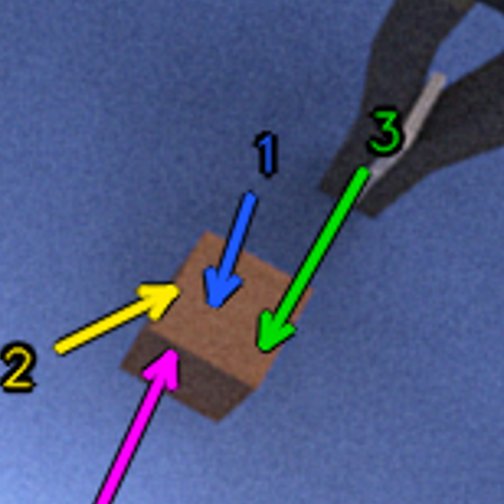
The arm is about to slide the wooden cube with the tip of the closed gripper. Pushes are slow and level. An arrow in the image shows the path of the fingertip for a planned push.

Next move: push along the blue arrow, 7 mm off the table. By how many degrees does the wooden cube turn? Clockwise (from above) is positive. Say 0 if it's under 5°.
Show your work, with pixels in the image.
The push goes from [250, 197] to [214, 300].
In the image, it goes mostly down.
The center of mass is at [212, 330]. Projected to the push's height, it's at [202, 340].
The push's line passes through the center of mass.
Pushing down, through the center of mass, slides it with almost no turn.
Answer: 0
